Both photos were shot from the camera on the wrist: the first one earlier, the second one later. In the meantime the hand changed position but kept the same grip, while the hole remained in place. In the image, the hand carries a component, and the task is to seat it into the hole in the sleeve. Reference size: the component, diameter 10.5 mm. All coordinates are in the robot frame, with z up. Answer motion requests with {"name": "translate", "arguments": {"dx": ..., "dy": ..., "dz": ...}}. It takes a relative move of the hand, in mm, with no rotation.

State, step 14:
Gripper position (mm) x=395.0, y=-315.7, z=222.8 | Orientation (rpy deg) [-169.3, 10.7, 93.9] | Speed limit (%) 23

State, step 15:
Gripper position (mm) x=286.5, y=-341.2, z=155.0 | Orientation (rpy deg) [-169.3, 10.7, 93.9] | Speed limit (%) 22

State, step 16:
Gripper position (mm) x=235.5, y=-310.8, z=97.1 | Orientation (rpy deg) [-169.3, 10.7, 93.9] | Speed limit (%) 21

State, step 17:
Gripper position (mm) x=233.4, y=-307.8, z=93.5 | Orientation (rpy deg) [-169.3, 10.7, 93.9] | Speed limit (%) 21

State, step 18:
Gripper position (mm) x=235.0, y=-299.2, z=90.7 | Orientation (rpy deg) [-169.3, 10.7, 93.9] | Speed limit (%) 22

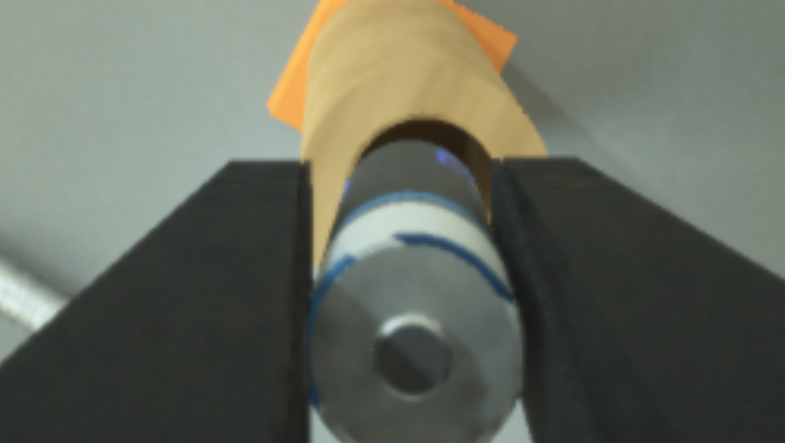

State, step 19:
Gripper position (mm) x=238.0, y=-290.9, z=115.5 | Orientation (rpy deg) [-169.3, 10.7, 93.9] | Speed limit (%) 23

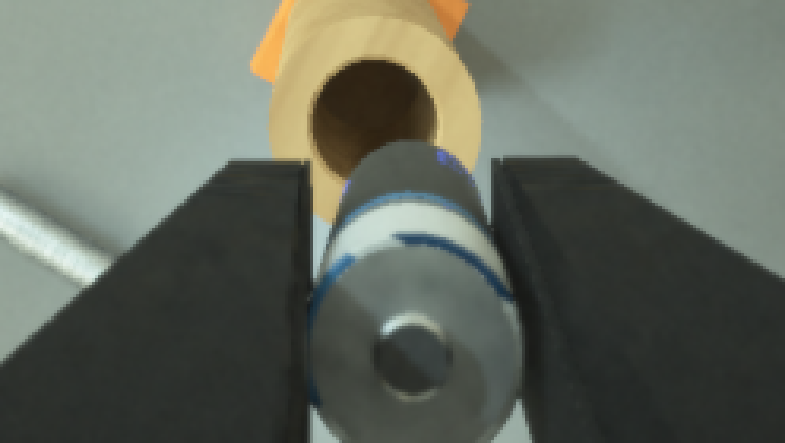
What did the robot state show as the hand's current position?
x=238.0, y=-290.9, z=115.5
